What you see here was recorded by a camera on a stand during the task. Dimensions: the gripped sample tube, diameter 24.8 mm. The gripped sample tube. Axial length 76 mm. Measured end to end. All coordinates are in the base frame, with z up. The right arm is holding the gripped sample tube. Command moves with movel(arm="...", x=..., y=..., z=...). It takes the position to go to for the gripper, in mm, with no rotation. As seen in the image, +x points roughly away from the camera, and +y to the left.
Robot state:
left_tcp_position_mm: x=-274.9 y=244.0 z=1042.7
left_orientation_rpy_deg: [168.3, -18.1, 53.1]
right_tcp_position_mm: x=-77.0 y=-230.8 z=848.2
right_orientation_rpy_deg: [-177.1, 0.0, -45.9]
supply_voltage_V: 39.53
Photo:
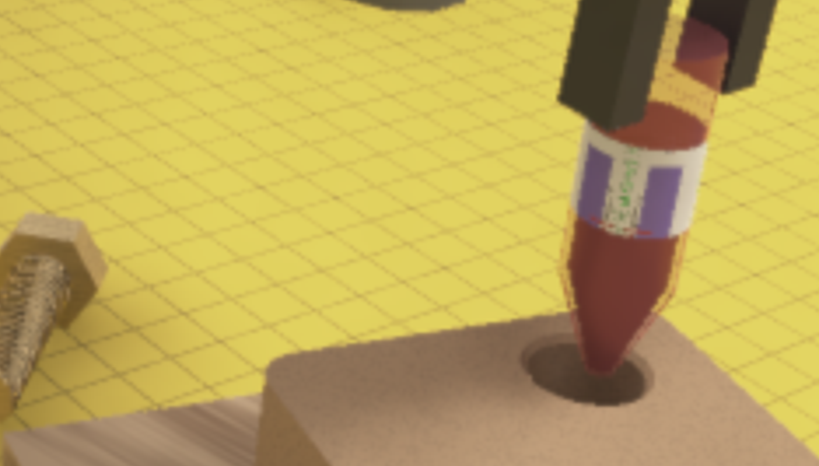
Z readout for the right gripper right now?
848.2 mm

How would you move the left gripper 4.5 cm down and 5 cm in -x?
movel(arm="left", x=-324.9, y=244.0, z=997.7)
